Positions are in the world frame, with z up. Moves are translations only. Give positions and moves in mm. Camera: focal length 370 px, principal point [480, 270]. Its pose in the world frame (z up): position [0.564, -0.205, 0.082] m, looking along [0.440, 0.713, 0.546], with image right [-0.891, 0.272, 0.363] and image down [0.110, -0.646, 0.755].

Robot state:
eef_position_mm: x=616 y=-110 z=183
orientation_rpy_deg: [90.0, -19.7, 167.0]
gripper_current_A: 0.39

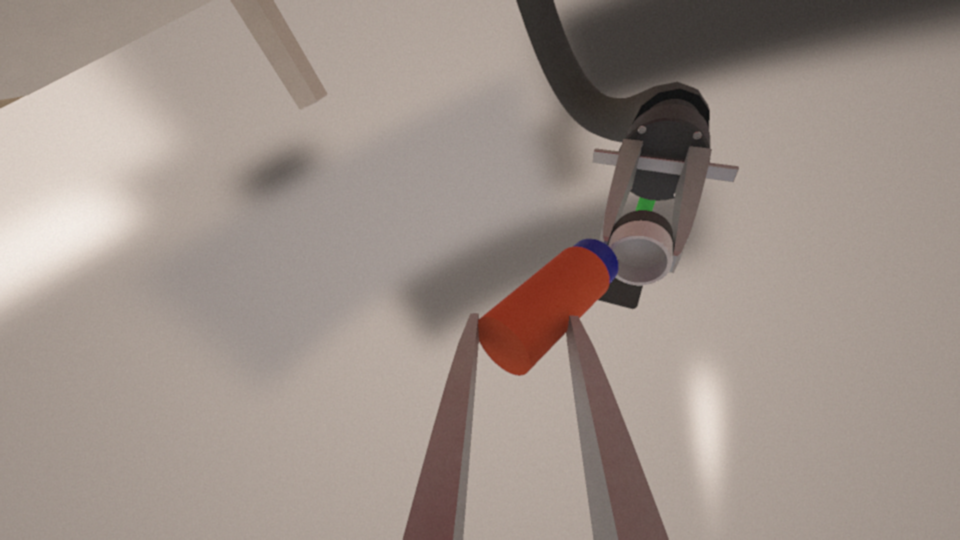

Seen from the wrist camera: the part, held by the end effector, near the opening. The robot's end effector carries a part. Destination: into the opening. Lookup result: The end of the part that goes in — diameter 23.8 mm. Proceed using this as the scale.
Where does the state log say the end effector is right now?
x=616 y=-110 z=183

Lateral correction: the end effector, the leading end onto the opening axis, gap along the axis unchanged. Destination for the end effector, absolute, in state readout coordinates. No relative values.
x=599 y=-112 z=188

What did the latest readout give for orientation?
[90.0, -19.7, 167.0]
